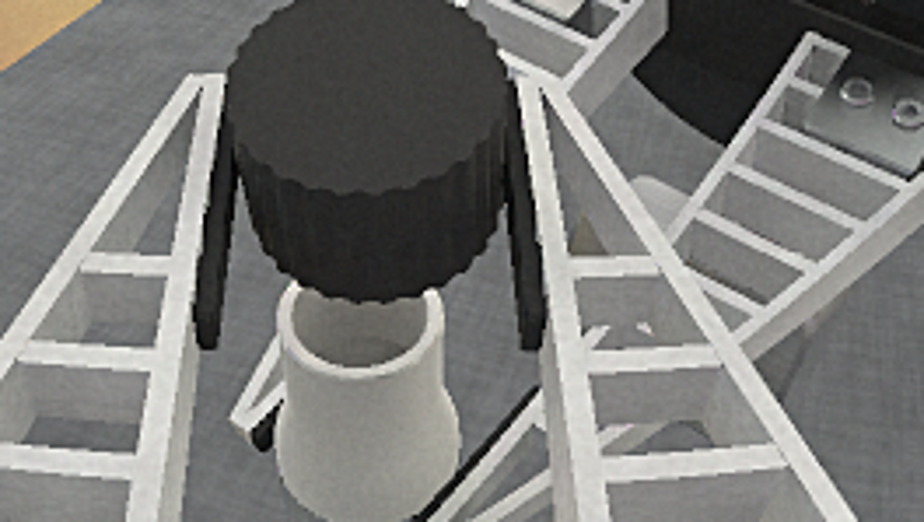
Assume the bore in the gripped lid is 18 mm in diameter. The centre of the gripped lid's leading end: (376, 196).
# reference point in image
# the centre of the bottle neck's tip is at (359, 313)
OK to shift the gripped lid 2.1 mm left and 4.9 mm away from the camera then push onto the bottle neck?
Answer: Not yet. Swing the gripped lid's rear end 8° away from the camera, pivoting on its leading end. Then make that move, and push it straight on.
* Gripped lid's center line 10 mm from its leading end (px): (369, 122)
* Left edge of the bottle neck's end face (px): (275, 317)
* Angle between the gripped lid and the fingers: 83°
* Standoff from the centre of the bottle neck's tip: 22.1 mm
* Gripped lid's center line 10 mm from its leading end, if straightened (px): (372, 109)
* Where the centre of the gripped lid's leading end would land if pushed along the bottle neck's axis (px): (382, 350)
